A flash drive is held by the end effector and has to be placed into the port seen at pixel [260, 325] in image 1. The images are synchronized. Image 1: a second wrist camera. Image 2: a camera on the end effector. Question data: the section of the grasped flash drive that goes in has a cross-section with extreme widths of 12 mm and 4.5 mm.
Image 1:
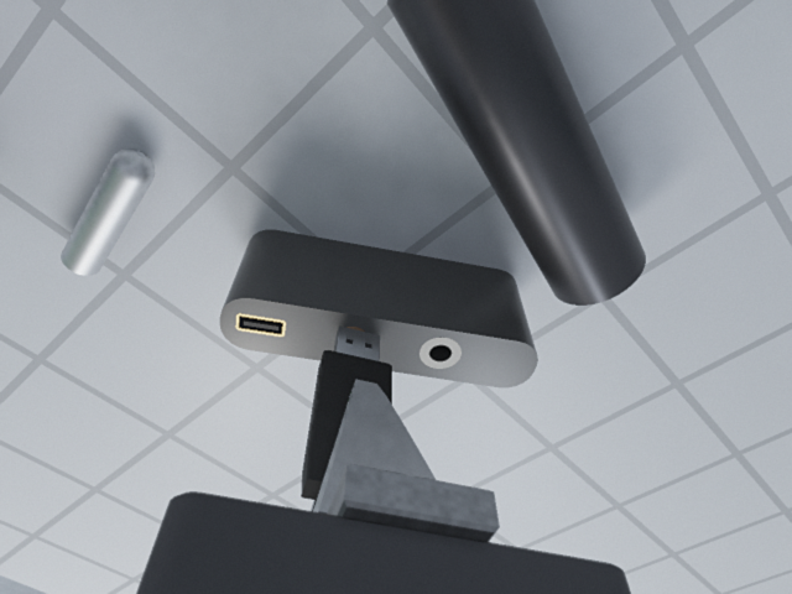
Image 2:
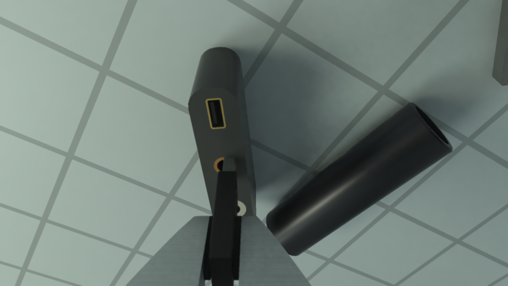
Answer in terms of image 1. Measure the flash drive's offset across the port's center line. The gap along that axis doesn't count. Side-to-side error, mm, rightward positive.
27.0 mm
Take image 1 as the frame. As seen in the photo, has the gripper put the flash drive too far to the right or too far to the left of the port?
It has put it too far to the right.
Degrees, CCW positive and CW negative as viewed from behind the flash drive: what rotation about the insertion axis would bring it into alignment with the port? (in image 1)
5°
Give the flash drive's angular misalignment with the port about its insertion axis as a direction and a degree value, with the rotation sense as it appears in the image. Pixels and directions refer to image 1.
clockwise 5 deg
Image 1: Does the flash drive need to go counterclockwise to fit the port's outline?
Yes
